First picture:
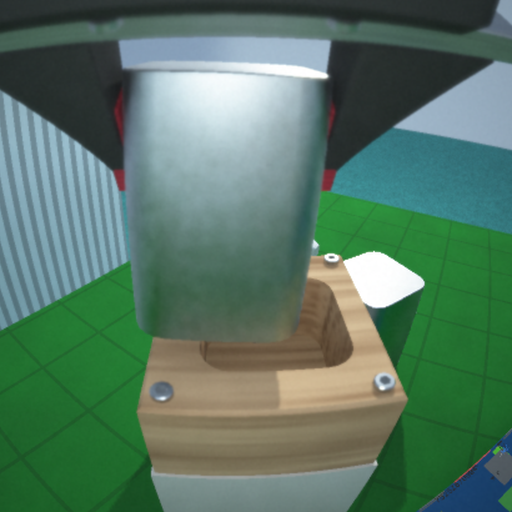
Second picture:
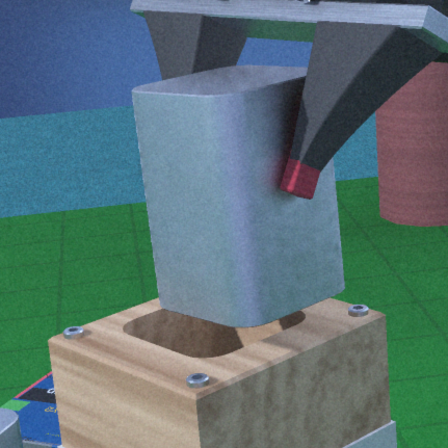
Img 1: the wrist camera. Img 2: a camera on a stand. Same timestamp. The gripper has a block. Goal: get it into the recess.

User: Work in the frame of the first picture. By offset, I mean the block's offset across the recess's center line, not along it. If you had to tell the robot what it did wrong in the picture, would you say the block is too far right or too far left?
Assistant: I'd say it's too far left.

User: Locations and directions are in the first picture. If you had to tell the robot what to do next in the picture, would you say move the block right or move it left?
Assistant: I'd say move it right.

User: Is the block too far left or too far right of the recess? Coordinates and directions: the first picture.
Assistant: left

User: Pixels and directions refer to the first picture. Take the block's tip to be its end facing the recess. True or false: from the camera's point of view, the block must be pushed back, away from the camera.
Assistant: True

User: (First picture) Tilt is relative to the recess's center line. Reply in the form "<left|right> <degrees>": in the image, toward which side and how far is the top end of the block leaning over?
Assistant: right 2

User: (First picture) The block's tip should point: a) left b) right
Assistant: b

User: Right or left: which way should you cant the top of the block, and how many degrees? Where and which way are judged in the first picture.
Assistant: Left, 2 degrees
